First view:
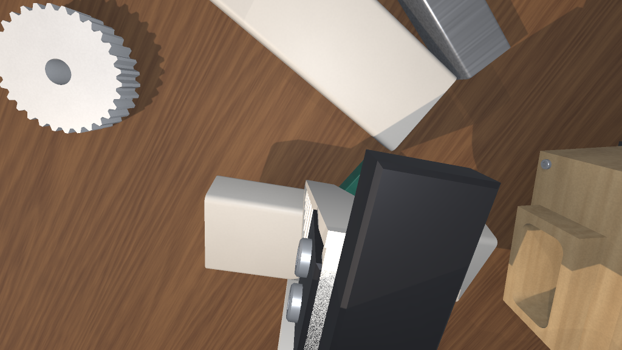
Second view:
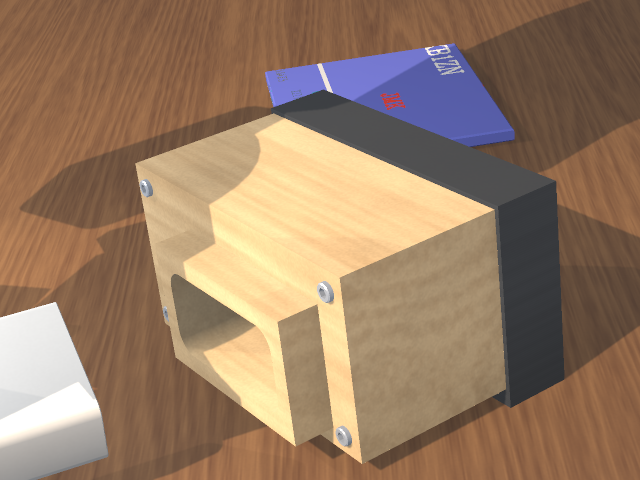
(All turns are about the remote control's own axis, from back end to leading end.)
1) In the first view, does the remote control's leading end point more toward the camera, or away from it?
Away
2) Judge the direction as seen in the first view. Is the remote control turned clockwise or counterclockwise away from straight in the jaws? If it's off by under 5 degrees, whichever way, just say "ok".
Clockwise
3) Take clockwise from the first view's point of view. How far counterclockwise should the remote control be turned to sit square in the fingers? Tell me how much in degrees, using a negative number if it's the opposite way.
15
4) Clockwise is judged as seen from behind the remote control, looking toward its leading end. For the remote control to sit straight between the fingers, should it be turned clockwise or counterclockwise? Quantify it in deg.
15 degrees counterclockwise
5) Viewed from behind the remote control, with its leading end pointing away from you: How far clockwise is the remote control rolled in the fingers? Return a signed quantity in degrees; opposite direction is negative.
15
